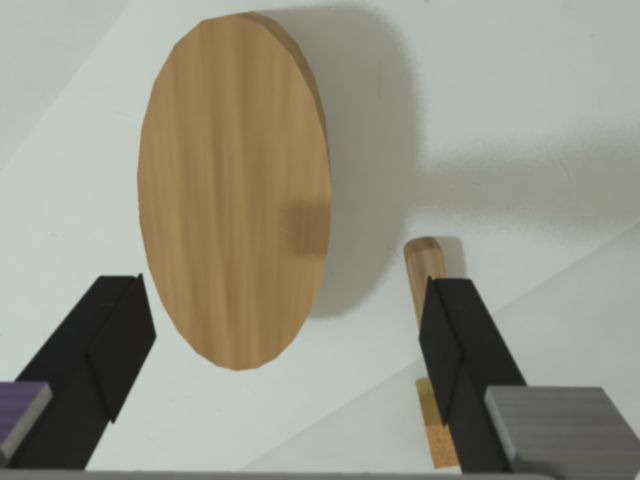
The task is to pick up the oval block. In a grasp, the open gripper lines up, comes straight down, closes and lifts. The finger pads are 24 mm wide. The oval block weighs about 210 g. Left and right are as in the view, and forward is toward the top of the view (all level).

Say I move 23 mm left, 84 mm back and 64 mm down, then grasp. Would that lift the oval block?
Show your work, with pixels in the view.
Open fingertips: (178, 358) and (334, 360)
Their height above the table: 24 mm
Way in: clear.
The fingers overlap it by 17 mm from their tips.
They only catch its edge, so the first finger pushes it aside.
Answer: No
